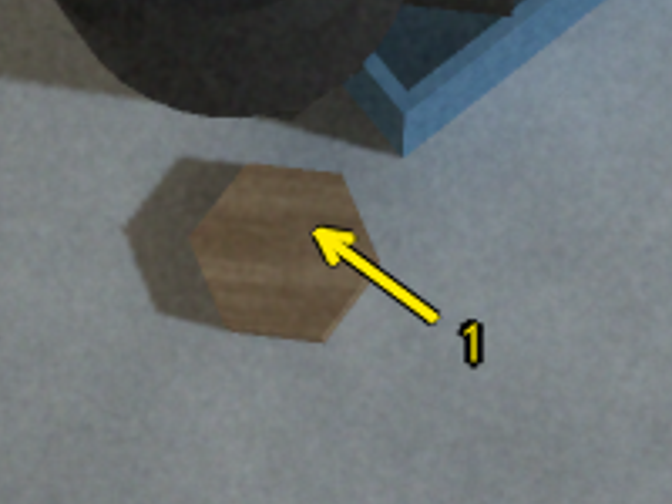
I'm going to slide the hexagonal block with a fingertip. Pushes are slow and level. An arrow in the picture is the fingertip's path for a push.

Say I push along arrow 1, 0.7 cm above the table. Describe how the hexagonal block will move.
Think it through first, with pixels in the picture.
The push goes from [432, 317] to [320, 233].
In the picture, it goes mostly left.
The center of mass is at [286, 254].
The push's line passes above the center of mass.
Pushing left, above the center of mass, turns it counterclockwise.
Answer: It slides, and turns counterclockwise by about 30° (seen from above).
